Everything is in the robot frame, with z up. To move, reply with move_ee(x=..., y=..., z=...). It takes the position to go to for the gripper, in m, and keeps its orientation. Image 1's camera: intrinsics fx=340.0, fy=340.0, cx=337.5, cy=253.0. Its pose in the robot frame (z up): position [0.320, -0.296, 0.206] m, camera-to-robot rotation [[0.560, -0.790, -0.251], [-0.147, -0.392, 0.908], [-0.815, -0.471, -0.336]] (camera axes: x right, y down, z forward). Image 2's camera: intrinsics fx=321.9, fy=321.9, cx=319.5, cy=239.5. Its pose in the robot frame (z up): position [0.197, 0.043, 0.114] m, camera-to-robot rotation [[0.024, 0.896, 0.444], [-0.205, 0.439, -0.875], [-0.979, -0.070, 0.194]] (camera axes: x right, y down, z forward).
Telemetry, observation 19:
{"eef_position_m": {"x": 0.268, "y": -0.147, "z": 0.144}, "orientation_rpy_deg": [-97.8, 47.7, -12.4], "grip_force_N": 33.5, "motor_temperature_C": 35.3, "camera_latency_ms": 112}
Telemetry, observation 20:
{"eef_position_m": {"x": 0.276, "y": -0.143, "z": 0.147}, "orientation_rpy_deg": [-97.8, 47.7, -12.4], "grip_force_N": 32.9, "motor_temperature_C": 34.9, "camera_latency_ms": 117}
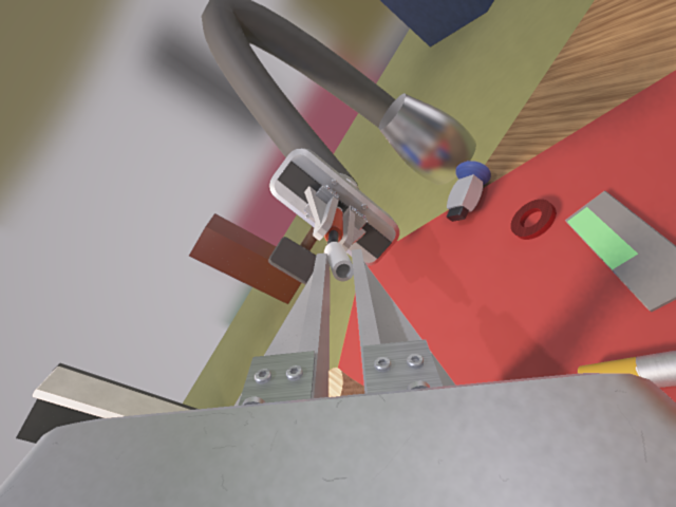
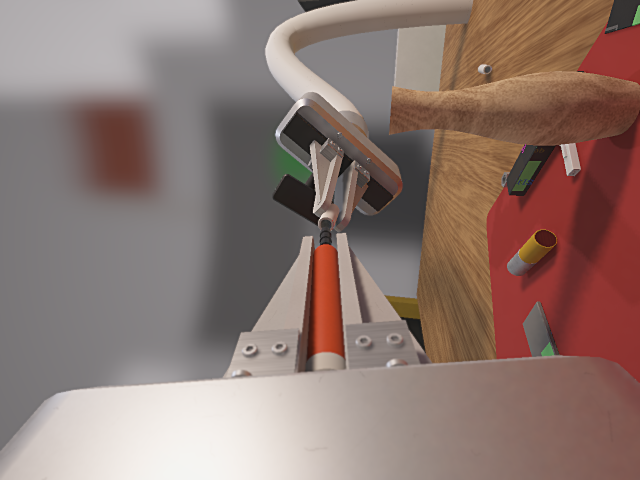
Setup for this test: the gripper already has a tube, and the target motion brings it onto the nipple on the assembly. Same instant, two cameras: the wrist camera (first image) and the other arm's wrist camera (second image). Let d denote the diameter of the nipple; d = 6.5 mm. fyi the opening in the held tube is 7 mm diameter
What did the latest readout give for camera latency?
117 ms
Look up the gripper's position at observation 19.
{"x": 0.268, "y": -0.147, "z": 0.144}
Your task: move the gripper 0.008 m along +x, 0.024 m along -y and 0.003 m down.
move_ee(x=0.284, y=-0.167, z=0.144)
